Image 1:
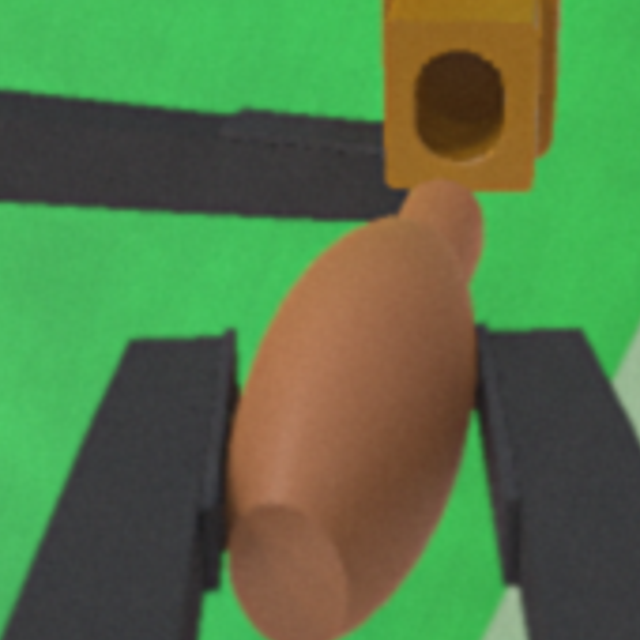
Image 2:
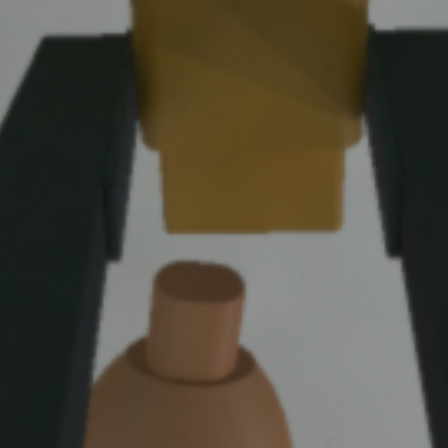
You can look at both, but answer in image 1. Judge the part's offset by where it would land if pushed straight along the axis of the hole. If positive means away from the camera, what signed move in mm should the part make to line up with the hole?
-5.4 mm
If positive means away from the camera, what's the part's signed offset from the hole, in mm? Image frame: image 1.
+5.4 mm
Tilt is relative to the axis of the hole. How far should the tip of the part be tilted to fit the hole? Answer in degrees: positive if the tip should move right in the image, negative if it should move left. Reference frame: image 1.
-7°
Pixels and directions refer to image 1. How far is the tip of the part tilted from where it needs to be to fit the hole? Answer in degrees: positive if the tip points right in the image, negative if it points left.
+7°
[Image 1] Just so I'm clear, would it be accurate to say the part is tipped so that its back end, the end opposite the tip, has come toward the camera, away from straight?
No
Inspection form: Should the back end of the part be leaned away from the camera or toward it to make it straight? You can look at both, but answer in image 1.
The back end should be leaned 9° toward the camera.
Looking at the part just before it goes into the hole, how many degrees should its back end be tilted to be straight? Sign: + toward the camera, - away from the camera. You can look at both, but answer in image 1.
+9°
